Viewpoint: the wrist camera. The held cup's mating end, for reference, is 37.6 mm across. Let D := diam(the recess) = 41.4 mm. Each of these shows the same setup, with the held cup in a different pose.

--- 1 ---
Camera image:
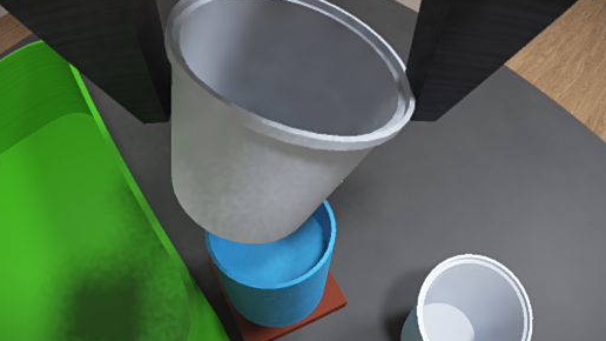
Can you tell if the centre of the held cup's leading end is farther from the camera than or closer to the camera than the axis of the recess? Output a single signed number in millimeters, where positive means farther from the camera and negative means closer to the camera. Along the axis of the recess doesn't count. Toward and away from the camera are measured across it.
-3.5
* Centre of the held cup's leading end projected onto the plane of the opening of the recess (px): [255, 237]

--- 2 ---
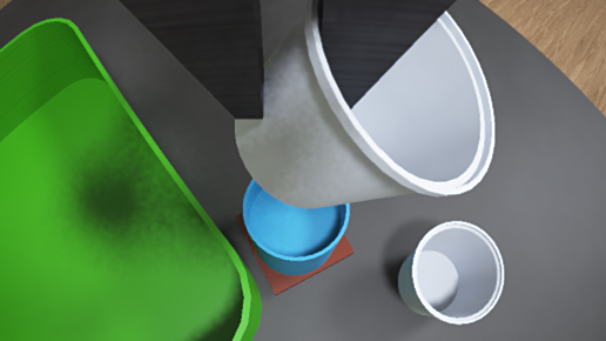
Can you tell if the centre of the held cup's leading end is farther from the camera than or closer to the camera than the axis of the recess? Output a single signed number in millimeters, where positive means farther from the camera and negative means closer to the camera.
0.0
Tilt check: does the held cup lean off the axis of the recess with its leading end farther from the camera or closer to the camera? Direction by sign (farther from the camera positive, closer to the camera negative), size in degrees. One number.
+2
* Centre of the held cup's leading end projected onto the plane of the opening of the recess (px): [296, 207]

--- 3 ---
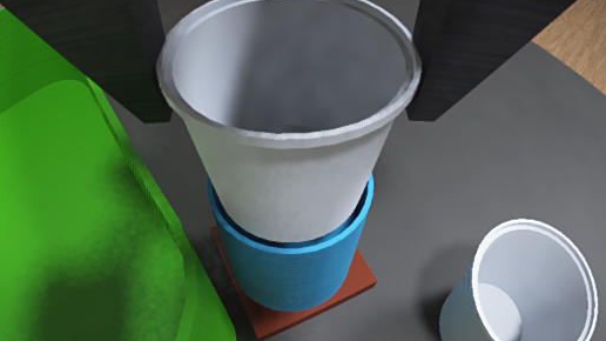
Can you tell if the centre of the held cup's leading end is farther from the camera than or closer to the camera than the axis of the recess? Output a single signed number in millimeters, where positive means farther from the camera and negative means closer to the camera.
-0.6
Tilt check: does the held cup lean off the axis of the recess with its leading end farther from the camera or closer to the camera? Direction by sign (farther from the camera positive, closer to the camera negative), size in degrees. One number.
0
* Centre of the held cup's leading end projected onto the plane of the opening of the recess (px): [289, 178]

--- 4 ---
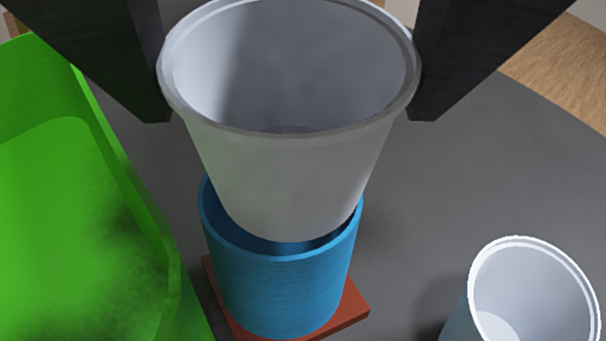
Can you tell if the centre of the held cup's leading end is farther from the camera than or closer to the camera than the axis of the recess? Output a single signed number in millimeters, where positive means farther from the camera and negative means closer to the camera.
+1.4
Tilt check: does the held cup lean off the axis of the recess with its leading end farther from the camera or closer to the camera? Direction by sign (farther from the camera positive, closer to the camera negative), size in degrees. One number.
+9
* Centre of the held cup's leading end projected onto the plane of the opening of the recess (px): [289, 187]

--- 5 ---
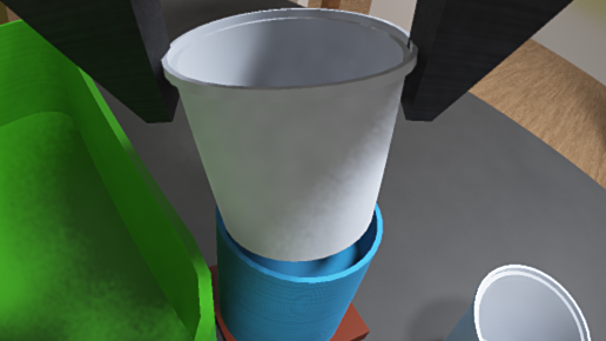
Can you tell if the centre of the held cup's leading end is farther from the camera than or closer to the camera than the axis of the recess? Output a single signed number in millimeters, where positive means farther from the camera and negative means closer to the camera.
-2.0
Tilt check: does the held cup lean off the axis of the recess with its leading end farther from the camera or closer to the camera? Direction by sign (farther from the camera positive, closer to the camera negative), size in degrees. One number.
-3
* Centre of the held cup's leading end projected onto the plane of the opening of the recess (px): [294, 214]

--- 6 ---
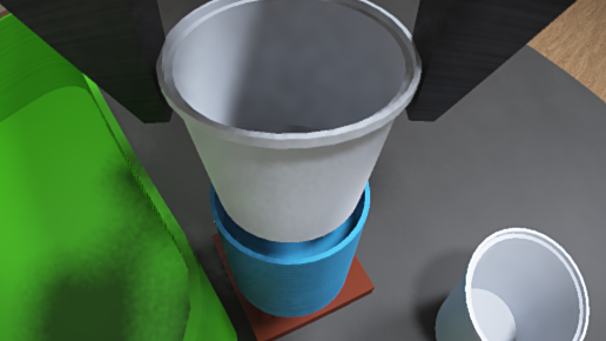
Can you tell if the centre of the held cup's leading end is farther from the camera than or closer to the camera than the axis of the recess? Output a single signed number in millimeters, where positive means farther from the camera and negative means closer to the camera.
0.0
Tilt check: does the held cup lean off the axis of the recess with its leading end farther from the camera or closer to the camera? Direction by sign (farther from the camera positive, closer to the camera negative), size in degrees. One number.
0
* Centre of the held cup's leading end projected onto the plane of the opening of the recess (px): [289, 189]

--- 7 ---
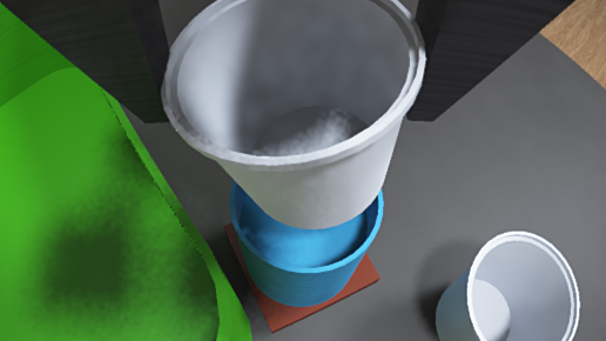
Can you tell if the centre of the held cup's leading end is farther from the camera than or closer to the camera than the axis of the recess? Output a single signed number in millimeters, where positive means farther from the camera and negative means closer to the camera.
+5.2
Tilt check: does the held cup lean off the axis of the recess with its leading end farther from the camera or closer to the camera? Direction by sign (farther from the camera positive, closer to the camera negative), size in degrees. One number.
+4
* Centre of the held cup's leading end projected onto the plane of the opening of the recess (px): [312, 181]

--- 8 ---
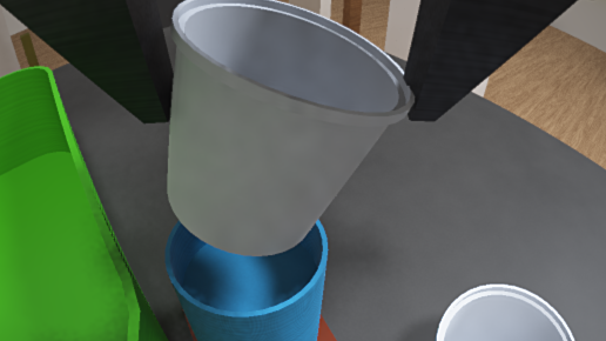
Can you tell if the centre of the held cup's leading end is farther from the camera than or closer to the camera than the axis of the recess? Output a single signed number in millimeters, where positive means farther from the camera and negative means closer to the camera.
+4.4
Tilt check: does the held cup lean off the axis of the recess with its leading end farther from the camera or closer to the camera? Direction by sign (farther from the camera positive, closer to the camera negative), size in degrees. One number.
+4
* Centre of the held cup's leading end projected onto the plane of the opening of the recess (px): [247, 231]
